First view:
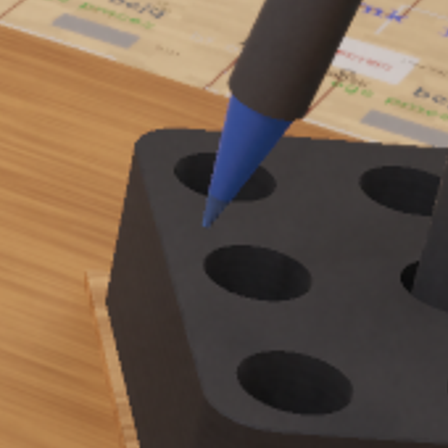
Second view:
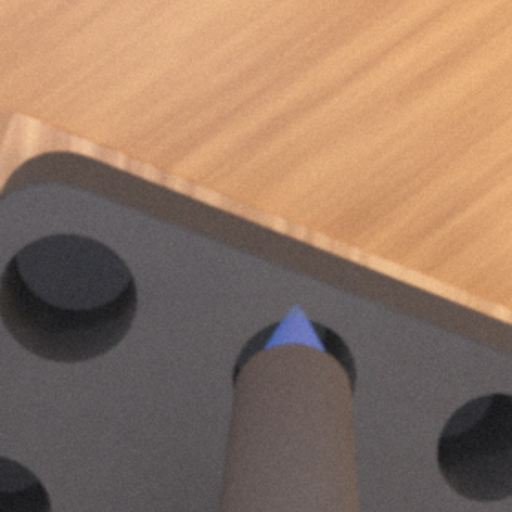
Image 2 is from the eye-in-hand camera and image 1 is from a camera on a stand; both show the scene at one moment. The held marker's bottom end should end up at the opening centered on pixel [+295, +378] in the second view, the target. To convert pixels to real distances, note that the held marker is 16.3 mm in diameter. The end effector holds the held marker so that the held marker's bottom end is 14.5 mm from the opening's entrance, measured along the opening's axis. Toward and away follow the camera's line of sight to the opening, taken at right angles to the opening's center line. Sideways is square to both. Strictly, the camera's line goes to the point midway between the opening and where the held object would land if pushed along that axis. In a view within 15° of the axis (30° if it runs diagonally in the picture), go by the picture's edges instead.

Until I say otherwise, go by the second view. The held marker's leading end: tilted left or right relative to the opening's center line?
right

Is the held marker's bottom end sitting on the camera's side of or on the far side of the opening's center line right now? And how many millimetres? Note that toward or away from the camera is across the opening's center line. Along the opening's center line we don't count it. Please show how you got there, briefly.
The second view: leading end at (295, 309), opening at (295, 378)
The first view: leading end at (205, 225), opening at (257, 272)
Let g be the gap along the axis, d the offset away from the second view's camera, and s the offset to the right in the second view
s ≈ 5.1 mm
In the second view it looks -10.4 mm out along the axis: 0.33 g + 0.94 d - 0.03 s = -10.4
In the first view it looks 7.1 mm out along the axis: 0.88 g + 0.43 d + 0.22 s = 7.1
Solving: g = 14.6 mm, d = -16.0 mm
=> 16.0 mm to the camera's side

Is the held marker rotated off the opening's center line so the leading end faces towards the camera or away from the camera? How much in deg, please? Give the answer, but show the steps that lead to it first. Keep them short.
Leading end at (295, 309)
50 mm back along its center line: (290, 464)
If it were straight, that would be at (347, 408)
The difference has a component of 29.2 px away from the camera
At about 7.34 px/mm, that's 29.2 / 7.34 = 4.0 mm
Its back end leans asin(4.0 / 50) = 5° that way, so its leading end points towards the camera
=> 5° towards
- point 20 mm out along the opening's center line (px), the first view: (276, 187)
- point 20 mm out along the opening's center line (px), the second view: (311, 415)
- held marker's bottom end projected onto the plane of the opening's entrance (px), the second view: (285, 289)
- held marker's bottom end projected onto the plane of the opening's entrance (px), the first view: (192, 287)

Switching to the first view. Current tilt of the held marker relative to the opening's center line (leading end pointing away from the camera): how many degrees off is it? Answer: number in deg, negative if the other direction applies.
1

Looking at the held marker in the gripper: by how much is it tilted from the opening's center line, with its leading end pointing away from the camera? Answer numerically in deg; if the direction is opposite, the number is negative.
1
